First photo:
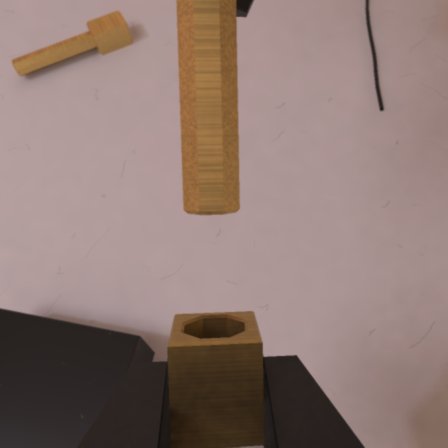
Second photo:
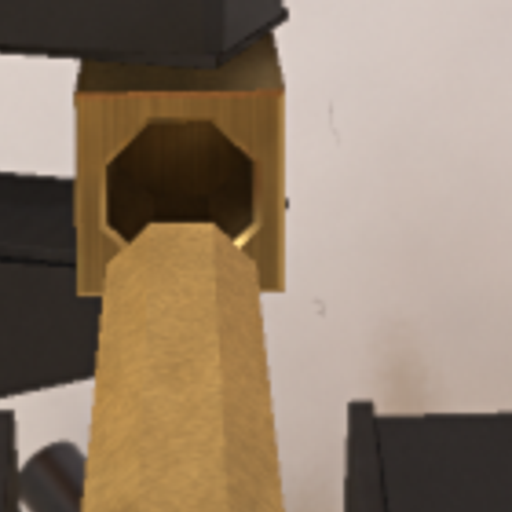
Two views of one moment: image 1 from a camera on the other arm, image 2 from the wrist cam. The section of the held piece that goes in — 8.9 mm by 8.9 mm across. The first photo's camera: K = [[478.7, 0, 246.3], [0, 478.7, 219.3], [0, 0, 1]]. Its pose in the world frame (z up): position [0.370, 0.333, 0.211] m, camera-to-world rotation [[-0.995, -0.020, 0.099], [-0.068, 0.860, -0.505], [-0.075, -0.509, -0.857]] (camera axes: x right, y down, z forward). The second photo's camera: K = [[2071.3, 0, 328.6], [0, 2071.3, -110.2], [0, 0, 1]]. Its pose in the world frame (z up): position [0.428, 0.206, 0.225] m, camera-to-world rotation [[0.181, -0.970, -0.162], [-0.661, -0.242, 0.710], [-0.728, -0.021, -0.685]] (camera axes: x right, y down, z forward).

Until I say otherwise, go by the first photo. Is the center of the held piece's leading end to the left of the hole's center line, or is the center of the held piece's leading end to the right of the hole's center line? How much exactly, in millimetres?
0.0 mm
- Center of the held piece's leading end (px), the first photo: (211, 212)
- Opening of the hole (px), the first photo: (214, 325)
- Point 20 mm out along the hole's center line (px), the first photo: (211, 206)
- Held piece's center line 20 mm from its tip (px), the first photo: (208, 84)
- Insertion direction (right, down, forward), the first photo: [0.02, 0.99, 0.13]
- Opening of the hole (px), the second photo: (180, 195)
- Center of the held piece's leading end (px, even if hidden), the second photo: (181, 290)
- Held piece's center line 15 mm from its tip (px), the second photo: (182, 389)
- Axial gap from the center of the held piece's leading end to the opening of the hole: 19.1 mm
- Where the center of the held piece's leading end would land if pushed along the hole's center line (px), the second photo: (180, 195)
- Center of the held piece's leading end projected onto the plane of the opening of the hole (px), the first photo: (214, 325)
